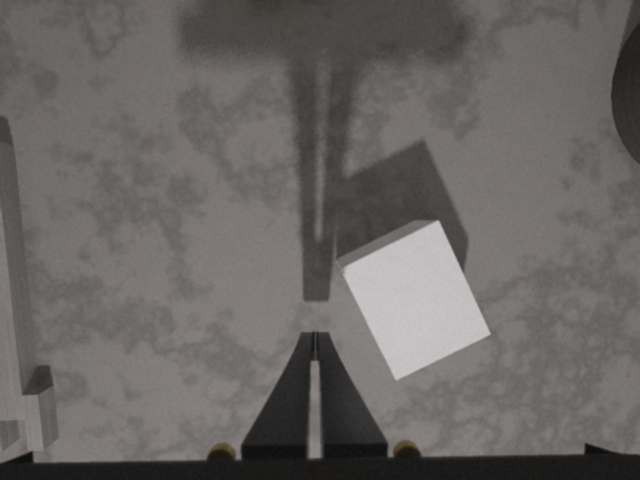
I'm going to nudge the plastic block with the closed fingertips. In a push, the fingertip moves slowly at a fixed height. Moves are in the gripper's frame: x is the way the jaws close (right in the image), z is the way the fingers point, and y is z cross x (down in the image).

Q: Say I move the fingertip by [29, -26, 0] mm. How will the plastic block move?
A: It slides, and turns clockwise by about 20° (seen from above).

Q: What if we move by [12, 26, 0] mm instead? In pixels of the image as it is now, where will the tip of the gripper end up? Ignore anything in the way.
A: [337, 384]

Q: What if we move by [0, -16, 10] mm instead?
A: [315, 299]

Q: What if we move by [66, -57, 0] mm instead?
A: [445, 226]
